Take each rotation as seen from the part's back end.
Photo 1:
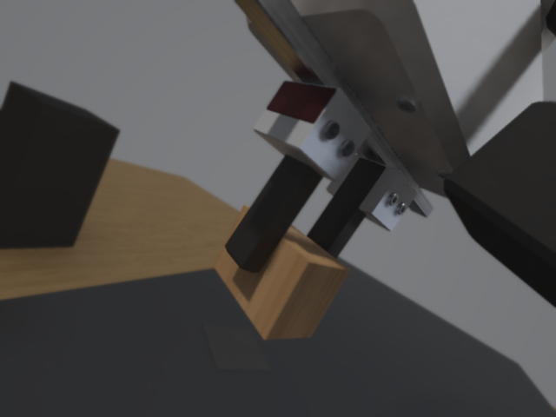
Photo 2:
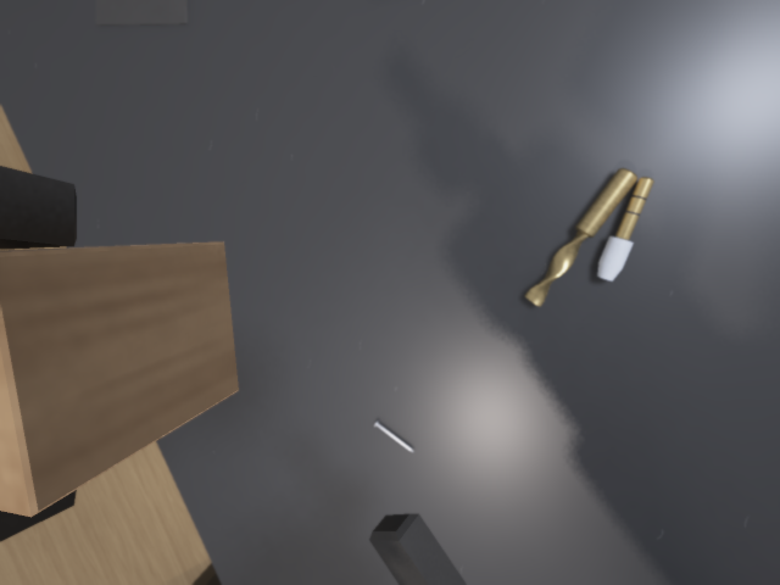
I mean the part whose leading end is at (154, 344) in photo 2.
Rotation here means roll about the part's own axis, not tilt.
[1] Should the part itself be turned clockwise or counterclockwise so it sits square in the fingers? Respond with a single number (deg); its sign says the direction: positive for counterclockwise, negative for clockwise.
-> +8.6
